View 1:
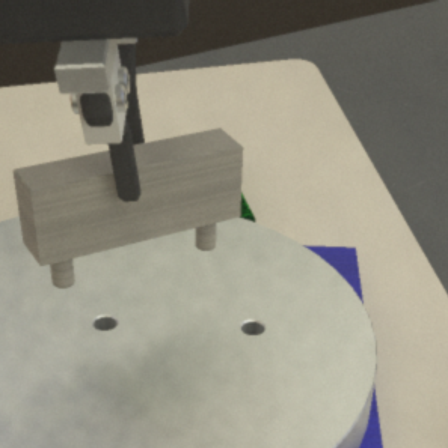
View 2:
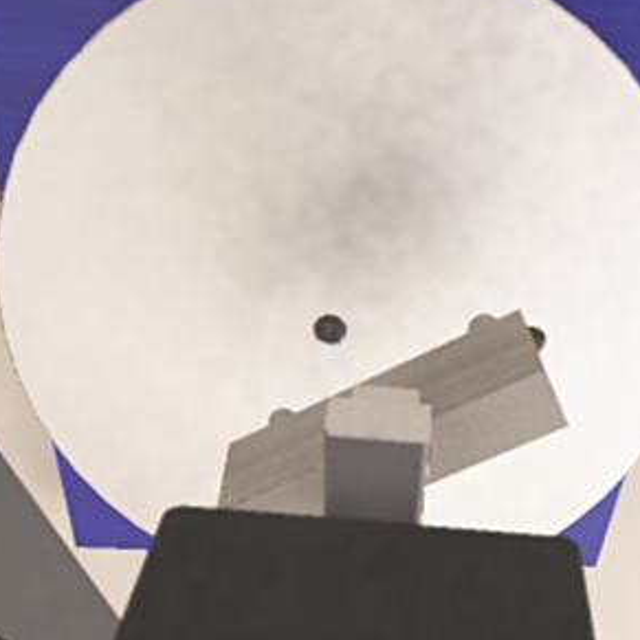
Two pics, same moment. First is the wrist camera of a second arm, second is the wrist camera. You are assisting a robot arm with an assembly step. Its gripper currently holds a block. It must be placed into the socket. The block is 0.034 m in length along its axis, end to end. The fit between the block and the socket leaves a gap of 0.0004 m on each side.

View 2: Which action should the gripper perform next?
Roll the block 30.8° clockwise, as seen from its back end. Shift the block 11.4 mm right and 3.3 mm farther from the camera. Then guide it straight in.
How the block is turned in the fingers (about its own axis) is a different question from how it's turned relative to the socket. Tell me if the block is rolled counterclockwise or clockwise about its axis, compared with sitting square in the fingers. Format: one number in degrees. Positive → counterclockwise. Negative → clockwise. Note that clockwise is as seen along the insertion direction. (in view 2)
29.3
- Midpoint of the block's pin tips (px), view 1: (137, 264)
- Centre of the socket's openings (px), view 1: (179, 325)
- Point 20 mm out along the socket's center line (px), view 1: (177, 270)
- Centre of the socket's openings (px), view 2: (430, 336)
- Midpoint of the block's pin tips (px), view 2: (380, 374)
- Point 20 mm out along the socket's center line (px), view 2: (437, 381)
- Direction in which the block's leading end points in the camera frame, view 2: [-0.05, -0.61, 0.79]
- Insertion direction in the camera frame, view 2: [-0.03, -0.62, 0.78]
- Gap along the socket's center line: 20.6 mm
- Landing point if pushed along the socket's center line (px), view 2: (378, 328)
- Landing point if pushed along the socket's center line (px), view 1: (141, 321)
